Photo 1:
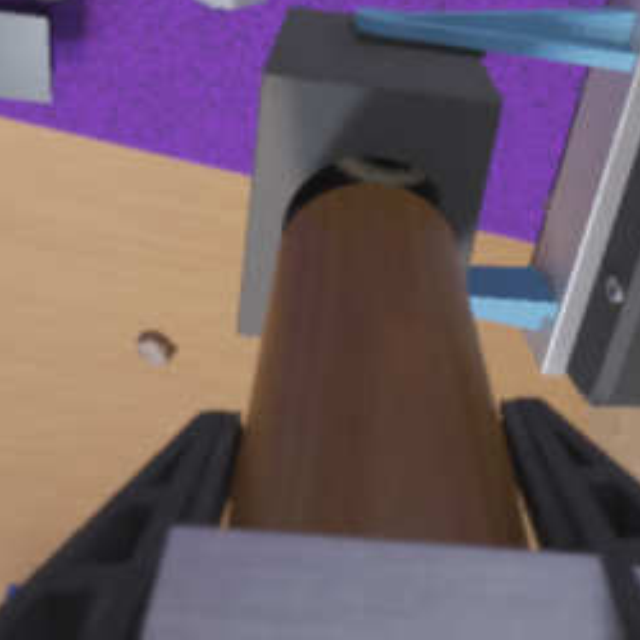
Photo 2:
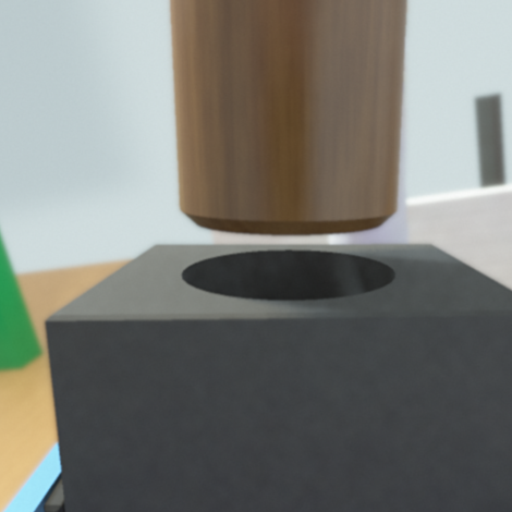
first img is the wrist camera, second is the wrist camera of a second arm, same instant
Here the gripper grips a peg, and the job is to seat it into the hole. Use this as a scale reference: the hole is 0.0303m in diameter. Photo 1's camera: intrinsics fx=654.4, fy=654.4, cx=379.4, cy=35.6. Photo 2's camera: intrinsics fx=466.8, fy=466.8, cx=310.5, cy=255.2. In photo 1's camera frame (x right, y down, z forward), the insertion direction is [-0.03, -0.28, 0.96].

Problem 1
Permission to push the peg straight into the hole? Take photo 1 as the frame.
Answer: Yes. It's lined up and straight, so slide it straight in.
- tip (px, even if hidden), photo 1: (367, 257)
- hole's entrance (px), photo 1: (367, 233)
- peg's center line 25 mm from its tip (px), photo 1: (370, 372)
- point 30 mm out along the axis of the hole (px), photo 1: (370, 360)
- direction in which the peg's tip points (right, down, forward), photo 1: [-0.03, -0.28, 0.96]
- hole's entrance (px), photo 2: (289, 269)
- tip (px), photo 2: (289, 221)
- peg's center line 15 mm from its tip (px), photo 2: (289, 111)
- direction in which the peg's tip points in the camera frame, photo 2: [-0.01, 0.98, 0.20]
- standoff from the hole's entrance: 7 mm
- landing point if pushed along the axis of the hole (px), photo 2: (289, 269)
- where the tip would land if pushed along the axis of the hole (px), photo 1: (367, 233)
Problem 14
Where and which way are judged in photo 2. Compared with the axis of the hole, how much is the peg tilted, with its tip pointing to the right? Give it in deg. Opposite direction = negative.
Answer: 0
